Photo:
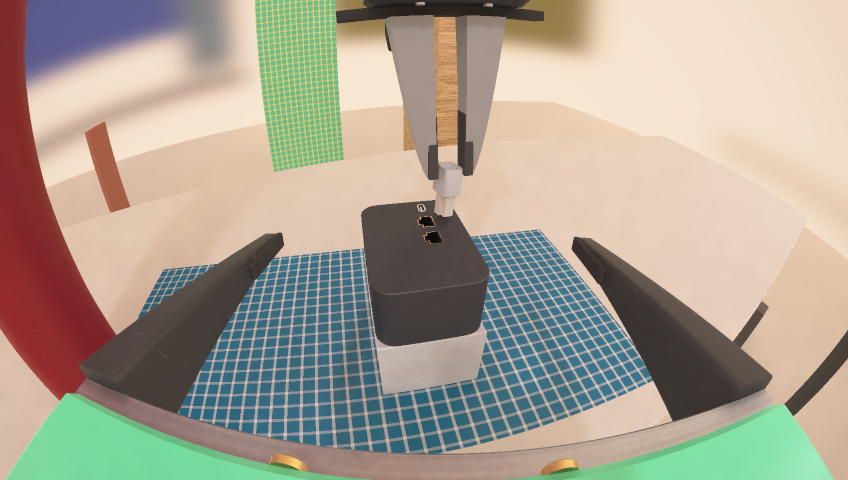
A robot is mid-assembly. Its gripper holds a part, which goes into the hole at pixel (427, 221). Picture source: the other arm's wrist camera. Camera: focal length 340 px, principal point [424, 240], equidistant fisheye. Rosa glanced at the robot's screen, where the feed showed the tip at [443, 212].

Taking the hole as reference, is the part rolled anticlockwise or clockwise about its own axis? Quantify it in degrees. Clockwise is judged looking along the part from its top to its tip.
Anticlockwise, 16°
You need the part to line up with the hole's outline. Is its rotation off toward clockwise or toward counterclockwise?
It's off toward counterclockwise.
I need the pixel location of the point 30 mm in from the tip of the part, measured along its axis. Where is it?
[449, 169]
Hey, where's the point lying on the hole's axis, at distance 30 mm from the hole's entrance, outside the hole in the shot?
[428, 177]
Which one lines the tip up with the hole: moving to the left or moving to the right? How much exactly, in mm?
Left, 10.0 mm
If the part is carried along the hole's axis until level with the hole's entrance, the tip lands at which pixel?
[443, 215]
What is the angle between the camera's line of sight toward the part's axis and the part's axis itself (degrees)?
62°
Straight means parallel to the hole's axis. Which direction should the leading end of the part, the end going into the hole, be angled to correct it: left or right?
right
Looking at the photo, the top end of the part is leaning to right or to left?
right
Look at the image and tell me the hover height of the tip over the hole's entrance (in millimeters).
2.2 mm
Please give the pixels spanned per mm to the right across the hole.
1.6
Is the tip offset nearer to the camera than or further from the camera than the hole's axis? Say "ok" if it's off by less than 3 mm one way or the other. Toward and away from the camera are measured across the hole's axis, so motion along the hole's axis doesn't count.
Further
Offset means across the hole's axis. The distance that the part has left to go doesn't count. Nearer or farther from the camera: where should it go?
nearer
